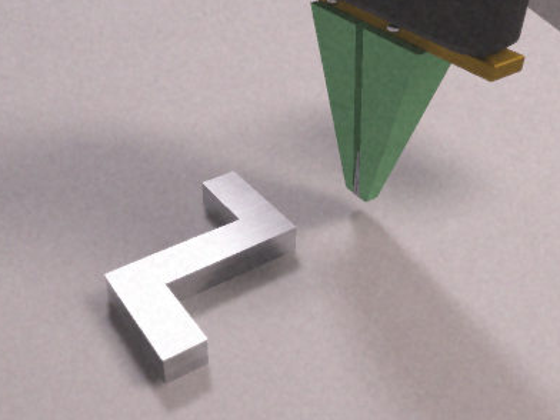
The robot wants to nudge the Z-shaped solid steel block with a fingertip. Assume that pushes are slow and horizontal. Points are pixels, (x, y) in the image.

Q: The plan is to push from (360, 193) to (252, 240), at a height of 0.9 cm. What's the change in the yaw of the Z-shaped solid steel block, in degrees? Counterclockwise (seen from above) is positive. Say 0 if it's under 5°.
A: 0
